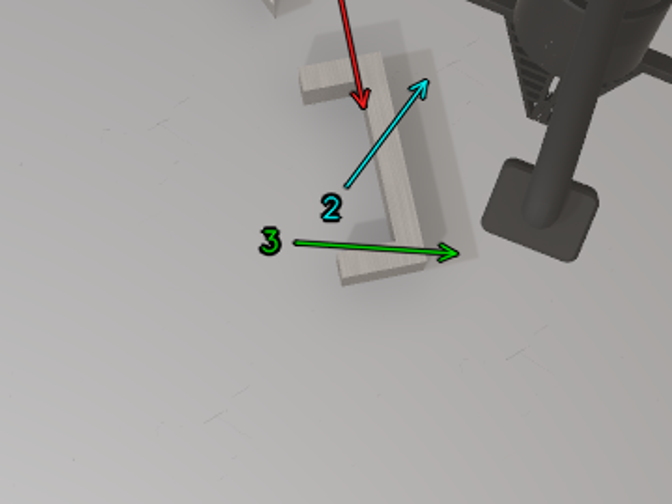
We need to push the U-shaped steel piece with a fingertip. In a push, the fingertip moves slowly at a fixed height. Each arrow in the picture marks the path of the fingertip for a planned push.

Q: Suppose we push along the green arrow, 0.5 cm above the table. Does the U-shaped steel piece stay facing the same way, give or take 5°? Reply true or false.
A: false
